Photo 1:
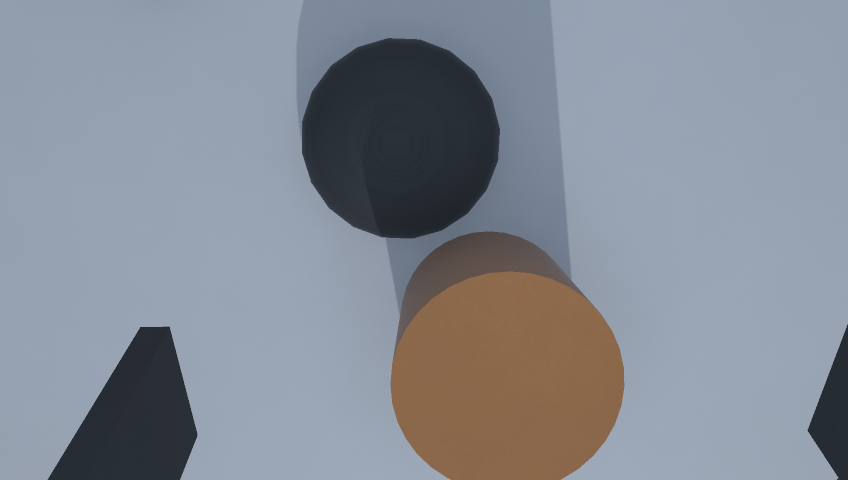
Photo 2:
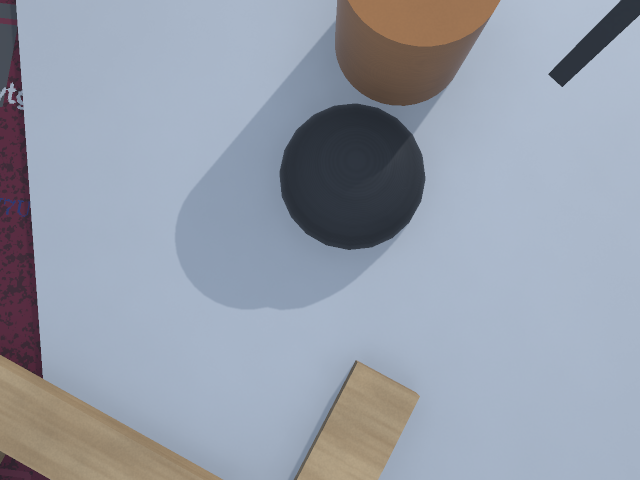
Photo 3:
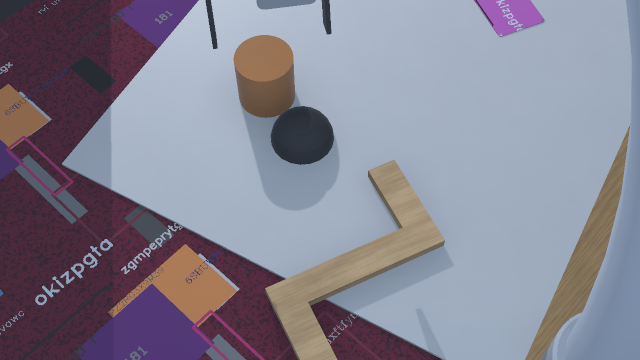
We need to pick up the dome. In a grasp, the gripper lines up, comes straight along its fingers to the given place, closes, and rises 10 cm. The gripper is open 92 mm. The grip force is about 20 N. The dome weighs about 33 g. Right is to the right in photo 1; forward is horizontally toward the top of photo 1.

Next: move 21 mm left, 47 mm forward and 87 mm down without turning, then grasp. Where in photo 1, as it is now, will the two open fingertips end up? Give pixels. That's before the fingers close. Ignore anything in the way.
[216, 82] and [568, 77]

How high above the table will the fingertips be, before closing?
26 mm

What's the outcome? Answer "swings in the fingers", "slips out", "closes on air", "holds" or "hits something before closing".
slips out

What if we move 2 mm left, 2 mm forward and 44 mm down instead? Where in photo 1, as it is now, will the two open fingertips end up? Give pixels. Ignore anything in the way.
[253, 290] and [695, 285]
